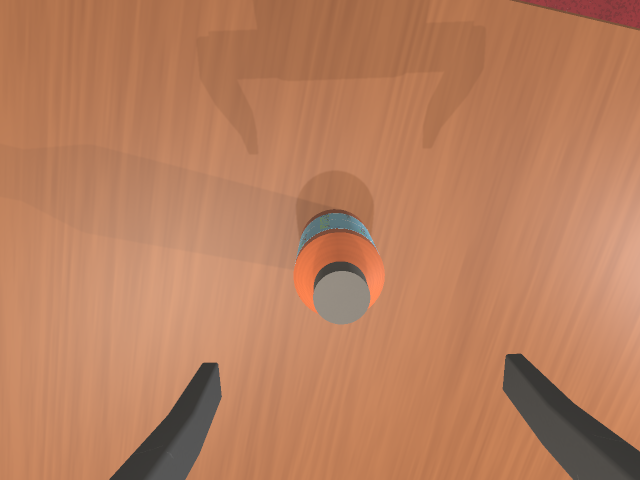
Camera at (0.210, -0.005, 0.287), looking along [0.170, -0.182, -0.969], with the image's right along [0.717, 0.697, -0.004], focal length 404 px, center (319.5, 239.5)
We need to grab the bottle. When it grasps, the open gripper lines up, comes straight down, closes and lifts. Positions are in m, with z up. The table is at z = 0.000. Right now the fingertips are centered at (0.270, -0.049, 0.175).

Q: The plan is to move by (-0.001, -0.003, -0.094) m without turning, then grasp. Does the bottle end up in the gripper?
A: Yes.
